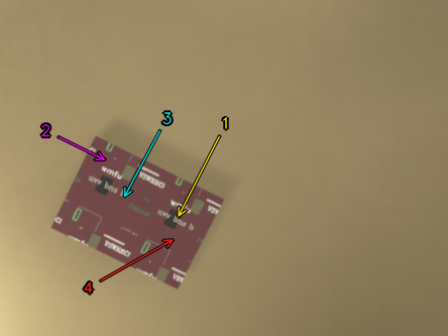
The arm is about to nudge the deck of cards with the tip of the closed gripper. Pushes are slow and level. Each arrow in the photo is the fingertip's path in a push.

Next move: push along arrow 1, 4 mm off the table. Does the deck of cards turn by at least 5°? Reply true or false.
true
